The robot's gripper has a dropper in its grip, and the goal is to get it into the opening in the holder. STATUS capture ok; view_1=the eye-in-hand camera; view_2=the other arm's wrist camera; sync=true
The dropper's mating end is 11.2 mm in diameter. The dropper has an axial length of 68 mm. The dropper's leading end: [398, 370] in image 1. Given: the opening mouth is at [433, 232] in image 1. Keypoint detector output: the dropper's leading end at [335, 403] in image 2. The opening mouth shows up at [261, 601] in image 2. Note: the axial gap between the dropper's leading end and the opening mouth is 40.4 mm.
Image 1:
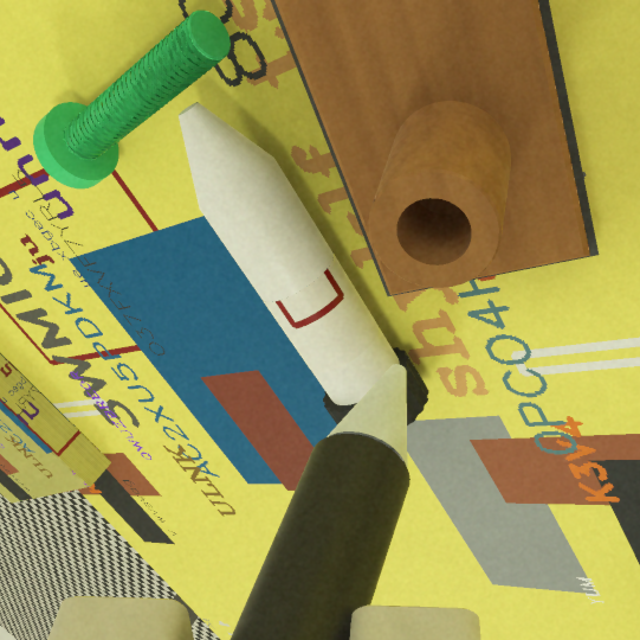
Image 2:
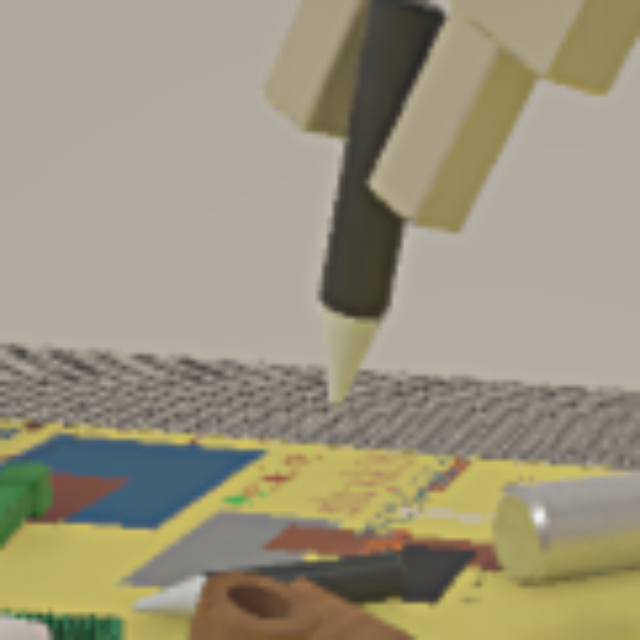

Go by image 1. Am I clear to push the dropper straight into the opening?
No. Tilt the dropper's back end 5° right and 4° to the near side, pivoting on its leading end. Shift the dropper 3.4 mm to the far side. Then slide it straight in.
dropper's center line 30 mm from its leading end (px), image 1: [330, 549]
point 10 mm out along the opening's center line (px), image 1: [426, 265]
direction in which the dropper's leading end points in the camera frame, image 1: [0.27, -0.72, 0.64]
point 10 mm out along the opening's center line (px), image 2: [275, 555]
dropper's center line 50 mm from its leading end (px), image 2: [388, 113]
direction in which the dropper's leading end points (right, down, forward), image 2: [-0.22, 0.86, 0.46]
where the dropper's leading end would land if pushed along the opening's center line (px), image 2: [275, 600]
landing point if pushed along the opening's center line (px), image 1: [435, 214]
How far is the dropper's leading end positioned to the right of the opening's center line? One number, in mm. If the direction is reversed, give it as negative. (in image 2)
2.3
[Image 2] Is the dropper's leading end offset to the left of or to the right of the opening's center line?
right
